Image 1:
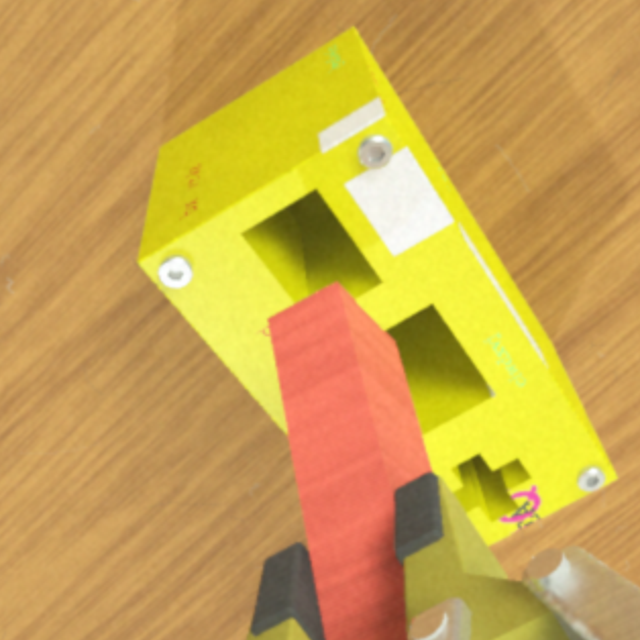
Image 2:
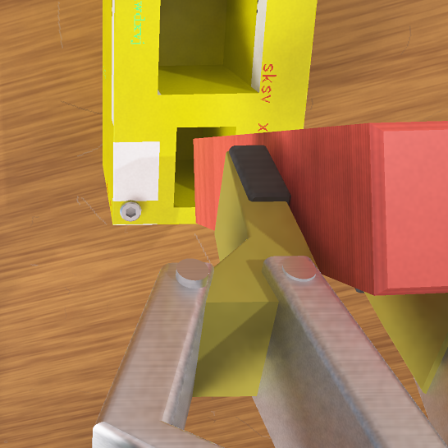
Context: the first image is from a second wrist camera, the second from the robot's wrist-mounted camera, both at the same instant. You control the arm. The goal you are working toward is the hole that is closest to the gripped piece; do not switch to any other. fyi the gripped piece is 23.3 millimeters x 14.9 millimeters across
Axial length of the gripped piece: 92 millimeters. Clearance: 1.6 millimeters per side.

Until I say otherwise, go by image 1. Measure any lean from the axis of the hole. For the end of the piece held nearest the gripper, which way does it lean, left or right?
right
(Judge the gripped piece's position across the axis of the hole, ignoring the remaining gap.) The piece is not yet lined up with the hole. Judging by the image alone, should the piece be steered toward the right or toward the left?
Toward the left
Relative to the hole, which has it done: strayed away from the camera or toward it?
away
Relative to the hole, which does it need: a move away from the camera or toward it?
toward
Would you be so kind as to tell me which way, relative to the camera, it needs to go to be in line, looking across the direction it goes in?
Toward the camera
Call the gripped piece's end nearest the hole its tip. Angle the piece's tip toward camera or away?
away
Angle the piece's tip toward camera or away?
away
